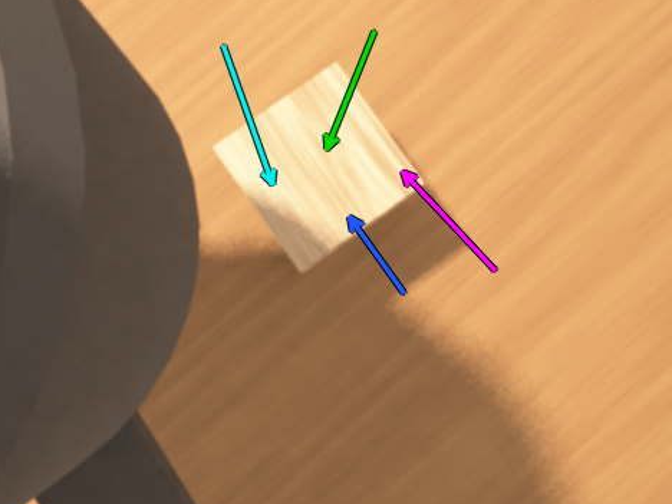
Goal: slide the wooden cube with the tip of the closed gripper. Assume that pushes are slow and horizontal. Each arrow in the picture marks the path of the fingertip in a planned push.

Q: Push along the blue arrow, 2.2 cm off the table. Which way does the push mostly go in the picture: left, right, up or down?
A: up

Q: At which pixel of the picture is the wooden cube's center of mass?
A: (317, 175)

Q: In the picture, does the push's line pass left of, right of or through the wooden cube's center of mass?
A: Through it

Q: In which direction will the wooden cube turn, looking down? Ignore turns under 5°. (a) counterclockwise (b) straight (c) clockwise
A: b
